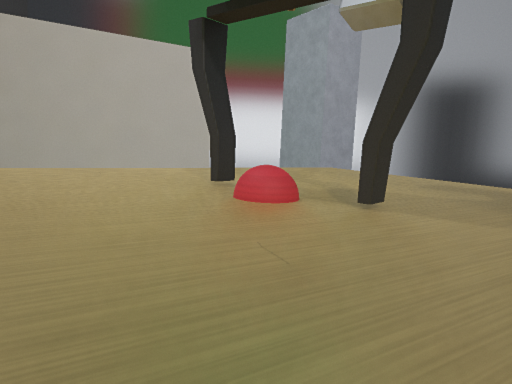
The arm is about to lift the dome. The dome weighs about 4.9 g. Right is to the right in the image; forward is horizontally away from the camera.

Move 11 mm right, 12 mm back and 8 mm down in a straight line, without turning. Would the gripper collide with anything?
Yes.
